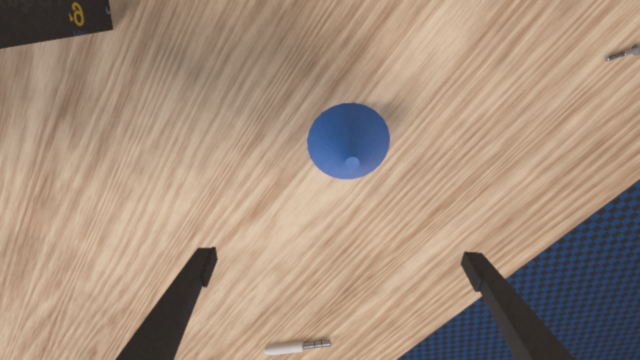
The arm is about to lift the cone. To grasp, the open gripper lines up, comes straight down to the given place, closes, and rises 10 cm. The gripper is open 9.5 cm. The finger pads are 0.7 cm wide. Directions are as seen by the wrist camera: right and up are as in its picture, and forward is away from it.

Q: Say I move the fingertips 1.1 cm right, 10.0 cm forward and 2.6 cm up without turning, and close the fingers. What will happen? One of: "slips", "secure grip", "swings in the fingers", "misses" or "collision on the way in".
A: misses

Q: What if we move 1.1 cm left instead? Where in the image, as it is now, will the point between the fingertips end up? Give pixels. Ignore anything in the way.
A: [310, 255]

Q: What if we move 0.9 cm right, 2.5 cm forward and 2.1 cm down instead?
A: [356, 287]

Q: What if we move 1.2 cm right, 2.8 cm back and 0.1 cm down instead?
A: [385, 279]

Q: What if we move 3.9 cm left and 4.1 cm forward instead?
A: [259, 236]

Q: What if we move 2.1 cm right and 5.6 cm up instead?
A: [393, 111]

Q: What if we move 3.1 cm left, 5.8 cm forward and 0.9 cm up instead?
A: [278, 215]

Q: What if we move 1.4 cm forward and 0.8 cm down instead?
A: [338, 266]

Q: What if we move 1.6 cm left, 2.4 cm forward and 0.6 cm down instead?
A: [301, 255]
